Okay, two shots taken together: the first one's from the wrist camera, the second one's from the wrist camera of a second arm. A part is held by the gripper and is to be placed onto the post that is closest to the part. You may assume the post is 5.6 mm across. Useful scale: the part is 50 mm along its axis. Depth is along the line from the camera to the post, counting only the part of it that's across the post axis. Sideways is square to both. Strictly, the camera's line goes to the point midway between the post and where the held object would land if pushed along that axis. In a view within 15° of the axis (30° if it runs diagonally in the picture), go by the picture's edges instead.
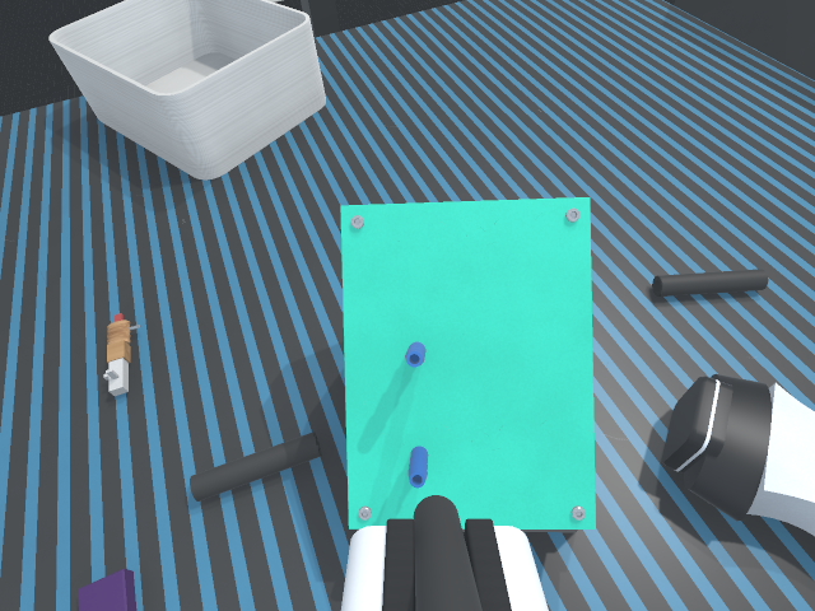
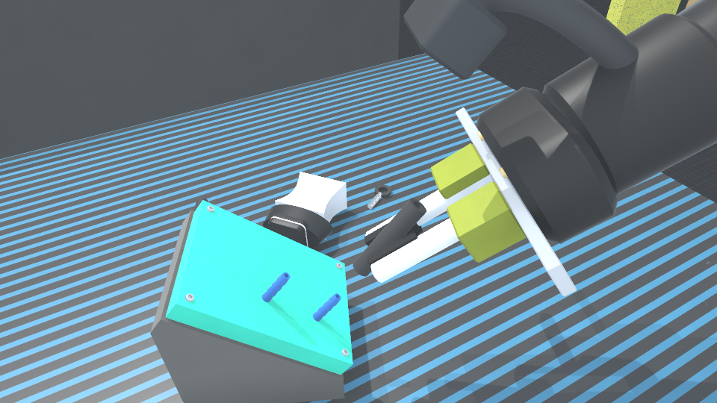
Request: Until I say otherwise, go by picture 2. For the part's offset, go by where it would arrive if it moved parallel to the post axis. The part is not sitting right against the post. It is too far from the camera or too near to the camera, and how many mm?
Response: Too far from the camera, by 5 mm.
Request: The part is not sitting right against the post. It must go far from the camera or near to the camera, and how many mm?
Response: Near to the camera, by 5 mm.
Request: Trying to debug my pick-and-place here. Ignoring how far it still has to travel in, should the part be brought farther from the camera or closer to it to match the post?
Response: Closer
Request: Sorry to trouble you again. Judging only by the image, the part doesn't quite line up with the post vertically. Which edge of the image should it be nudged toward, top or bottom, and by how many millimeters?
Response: Bottom, 2 mm
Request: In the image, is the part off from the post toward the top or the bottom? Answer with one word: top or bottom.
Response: top
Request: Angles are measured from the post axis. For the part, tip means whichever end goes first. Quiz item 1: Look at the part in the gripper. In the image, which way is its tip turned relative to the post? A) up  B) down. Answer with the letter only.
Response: B
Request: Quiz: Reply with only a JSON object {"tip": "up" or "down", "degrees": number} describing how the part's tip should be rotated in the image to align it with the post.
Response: {"tip": "up", "degrees": 3}
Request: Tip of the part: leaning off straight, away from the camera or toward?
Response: Toward
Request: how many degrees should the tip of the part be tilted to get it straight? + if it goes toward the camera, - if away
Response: -2°
